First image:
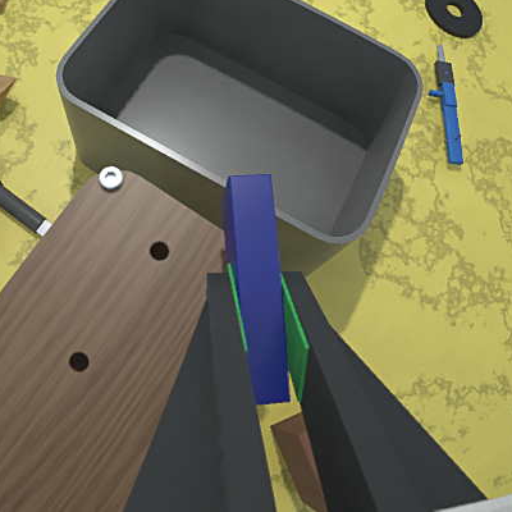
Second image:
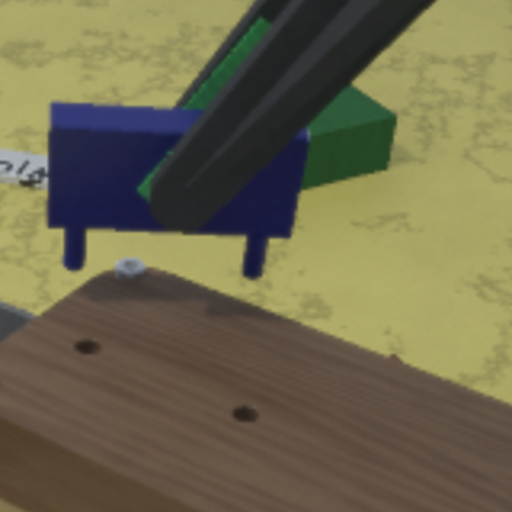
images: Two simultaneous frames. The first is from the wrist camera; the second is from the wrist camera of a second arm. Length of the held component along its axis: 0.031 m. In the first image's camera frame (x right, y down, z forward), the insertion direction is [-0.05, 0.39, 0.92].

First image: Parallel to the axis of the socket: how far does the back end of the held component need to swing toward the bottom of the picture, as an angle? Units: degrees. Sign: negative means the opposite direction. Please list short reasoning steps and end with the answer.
Lower end at (242, 301)
30 mm back along its center line: (259, 286)
If it were straight, that would be at (265, 279)
The difference has a component of 7.2 px toward the bottom of the picture
At about 4.81 px/mm, that's 7.2 / 4.81 = 1.5 mm
Its back end leans asin(1.5 / 30) = 3° that way, so its lower end points toward the top of the picture
Answer: -3
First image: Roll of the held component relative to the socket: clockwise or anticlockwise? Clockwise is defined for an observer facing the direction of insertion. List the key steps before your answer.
Across its lower end, its midline runs from (236, 224) to (247, 380)
Matched to the socket, that would run from (283, 237) to (198, 367)
So it's rolled about 37° anticlockwise
Answer: anticlockwise
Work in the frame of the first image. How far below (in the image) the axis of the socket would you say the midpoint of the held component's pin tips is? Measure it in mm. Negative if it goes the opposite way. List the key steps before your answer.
Lower end at (242, 301), socket at (119, 306)
Gap along the axis ≈ 4.1 mm
Pushed straight in, it lands at (240, 303)
Its miss has a component of 2.9 px toward the top of the picture
Scale that way ≈ 3.76 px/mm
Offset = 2.9 / 3.76 = 0.8 mm
Answer: -0.8
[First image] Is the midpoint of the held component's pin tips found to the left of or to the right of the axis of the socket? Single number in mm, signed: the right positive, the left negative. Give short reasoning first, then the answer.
Lower end at (242, 301), socket at (119, 306)
Gap along the axis ≈ 4.1 mm
Pushed straight in, it lands at (240, 303)
Its miss has a component of 121.1 px to the right
Scale that way ≈ 3.84 px/mm
Offset = 121.1 / 3.84 = 31.5 mm
Answer: 31.5
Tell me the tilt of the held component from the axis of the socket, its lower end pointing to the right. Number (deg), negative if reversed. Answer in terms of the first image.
3
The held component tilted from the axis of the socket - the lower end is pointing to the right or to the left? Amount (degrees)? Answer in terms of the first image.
right, 3°
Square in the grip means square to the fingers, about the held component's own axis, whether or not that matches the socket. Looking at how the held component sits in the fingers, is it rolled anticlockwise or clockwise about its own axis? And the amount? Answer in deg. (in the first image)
anticlockwise, 3°
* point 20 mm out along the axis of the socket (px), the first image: (114, 293)
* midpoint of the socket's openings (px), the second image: (164, 378)
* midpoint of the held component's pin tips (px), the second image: (163, 271)
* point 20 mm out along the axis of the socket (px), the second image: (170, 280)
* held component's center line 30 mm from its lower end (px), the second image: (178, 123)
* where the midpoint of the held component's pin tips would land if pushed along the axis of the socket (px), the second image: (162, 289)
